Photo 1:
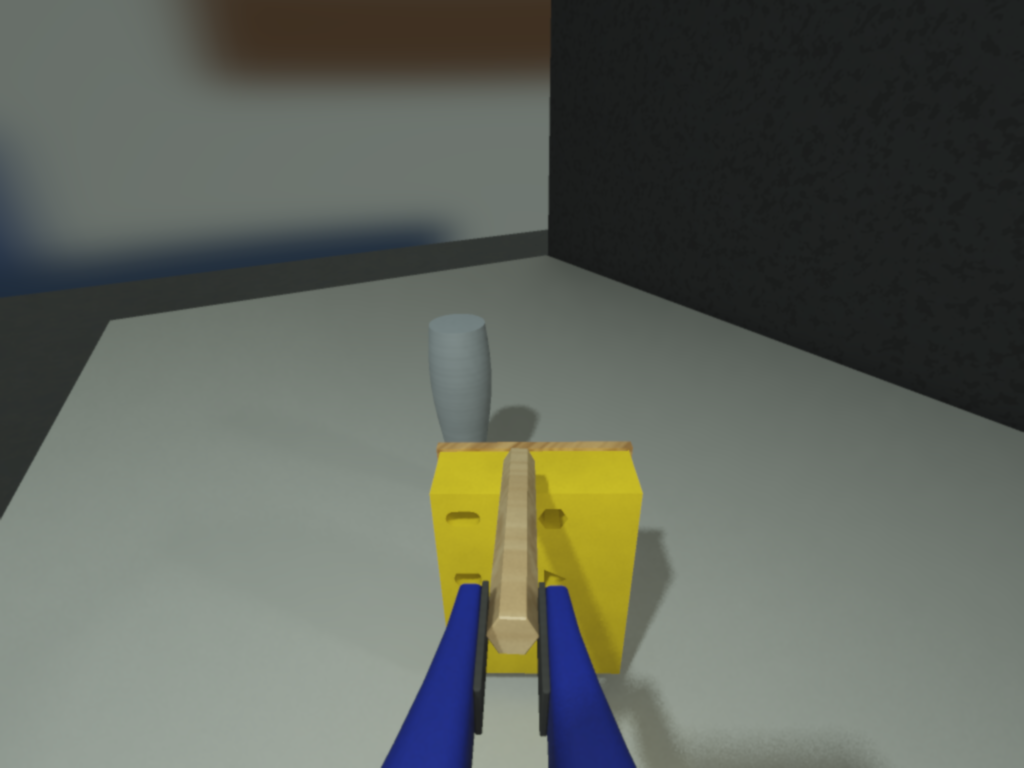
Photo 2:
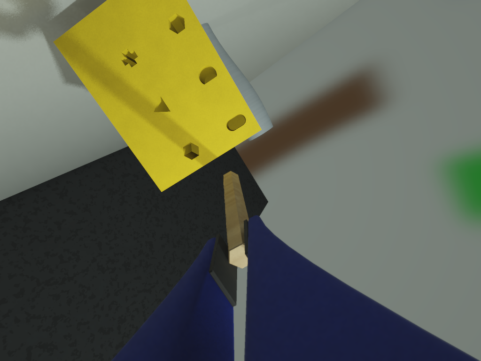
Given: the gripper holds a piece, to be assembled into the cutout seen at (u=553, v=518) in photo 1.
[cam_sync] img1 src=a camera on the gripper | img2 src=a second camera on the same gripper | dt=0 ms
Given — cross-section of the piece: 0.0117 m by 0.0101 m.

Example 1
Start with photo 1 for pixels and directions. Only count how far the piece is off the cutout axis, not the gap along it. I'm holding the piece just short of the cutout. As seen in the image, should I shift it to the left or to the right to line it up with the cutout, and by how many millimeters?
To the right, 12.2 mm
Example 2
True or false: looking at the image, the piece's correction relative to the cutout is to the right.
True
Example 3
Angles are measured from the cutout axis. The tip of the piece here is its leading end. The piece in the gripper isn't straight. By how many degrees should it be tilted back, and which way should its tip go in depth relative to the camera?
9°, tip toward the camera
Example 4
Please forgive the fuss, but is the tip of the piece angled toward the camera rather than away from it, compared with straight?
No
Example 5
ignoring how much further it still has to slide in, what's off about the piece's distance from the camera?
it's too close
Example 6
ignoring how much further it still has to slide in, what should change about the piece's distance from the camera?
make it farther
